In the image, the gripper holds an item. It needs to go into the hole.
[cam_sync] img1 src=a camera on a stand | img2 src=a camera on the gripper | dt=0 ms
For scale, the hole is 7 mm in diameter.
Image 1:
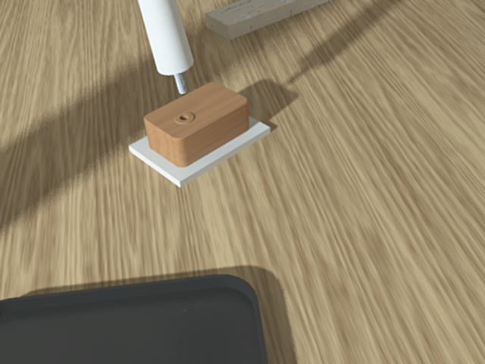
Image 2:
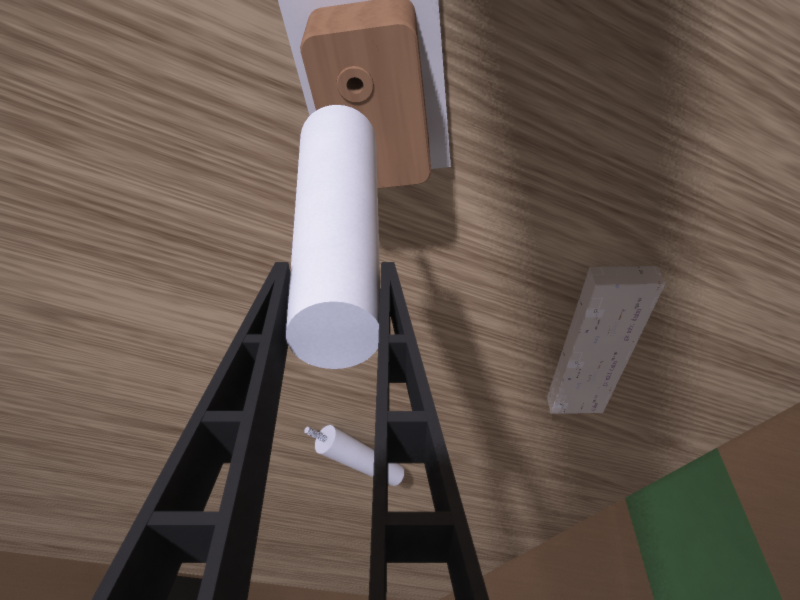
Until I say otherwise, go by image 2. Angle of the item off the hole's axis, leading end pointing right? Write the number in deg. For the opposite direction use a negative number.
-3

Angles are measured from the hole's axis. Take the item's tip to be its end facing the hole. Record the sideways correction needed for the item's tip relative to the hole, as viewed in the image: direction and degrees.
Right, 3°

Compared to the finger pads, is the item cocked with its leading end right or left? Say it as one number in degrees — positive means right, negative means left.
-4
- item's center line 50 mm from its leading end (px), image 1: [164, 28]
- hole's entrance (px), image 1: [184, 117]
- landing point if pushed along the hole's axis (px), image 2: [343, 85]
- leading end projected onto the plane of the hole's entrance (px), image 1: [187, 120]
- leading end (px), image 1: [183, 91]
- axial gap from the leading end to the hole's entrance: 25.0 mm
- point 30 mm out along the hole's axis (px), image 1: [179, 83]
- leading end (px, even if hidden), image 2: [339, 116]

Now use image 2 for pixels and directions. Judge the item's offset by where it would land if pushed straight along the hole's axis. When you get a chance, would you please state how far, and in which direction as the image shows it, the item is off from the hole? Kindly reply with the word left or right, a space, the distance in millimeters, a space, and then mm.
left 4.5 mm

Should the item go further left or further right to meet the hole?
right

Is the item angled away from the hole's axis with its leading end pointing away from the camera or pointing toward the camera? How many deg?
away, 7°

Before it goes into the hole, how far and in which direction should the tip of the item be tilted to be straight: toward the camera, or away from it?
7° toward the camera
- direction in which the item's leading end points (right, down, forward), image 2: [-0.07, -0.66, 0.75]
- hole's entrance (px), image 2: [355, 85]
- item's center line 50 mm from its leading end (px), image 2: [337, 182]
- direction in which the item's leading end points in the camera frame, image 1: [0.18, 0.75, 0.63]

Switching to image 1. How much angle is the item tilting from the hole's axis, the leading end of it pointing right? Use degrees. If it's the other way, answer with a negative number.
7

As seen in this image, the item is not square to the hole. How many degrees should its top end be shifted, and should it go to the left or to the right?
7 degrees, to the right

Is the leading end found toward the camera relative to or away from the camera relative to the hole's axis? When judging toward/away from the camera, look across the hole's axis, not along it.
toward

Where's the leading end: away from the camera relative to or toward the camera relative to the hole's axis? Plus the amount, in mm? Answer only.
toward, 4.1 mm
